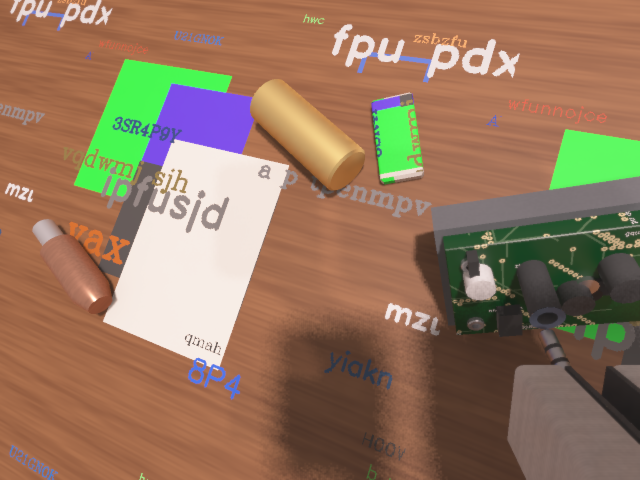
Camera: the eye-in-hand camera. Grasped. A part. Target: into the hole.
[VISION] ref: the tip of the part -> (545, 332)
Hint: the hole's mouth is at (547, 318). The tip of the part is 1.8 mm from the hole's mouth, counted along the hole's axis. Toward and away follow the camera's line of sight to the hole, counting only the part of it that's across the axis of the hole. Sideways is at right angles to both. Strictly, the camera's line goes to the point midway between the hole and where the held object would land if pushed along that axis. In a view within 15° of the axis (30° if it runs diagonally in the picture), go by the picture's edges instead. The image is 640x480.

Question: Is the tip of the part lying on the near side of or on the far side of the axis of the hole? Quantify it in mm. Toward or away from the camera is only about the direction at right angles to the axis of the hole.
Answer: Far side, 2.3 mm
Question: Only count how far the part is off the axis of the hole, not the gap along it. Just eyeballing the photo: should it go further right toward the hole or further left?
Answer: It should go further right.
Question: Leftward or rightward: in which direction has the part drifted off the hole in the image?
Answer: Leftward
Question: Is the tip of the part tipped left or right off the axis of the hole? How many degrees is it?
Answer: Left, 6.1 degrees
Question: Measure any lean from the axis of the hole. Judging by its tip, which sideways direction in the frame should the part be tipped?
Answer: Right
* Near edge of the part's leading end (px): (544, 329)
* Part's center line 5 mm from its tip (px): (554, 351)
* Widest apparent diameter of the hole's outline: 21 px
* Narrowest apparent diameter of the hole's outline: 12 px
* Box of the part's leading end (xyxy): [539, 328, 551, 335]
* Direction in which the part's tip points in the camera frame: [0.00, -0.65, 0.76]
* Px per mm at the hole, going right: 4.9
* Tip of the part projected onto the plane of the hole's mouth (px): (543, 325)
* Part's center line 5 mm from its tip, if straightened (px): (551, 351)
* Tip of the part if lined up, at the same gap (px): (549, 324)
